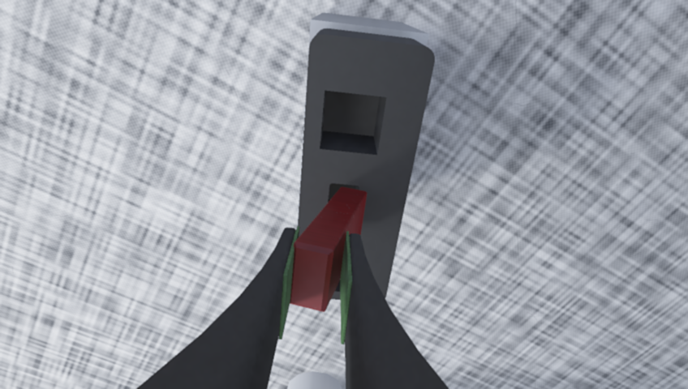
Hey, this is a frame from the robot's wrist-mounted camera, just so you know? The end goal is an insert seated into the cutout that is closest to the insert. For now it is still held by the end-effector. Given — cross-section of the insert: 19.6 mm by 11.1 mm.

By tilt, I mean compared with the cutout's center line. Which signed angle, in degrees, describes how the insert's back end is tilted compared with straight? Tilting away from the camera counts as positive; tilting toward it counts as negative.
-11°

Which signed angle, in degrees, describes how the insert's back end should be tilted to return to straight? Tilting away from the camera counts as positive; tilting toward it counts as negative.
+11°

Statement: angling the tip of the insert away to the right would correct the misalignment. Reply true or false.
false

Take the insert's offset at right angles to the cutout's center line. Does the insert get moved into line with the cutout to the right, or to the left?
left
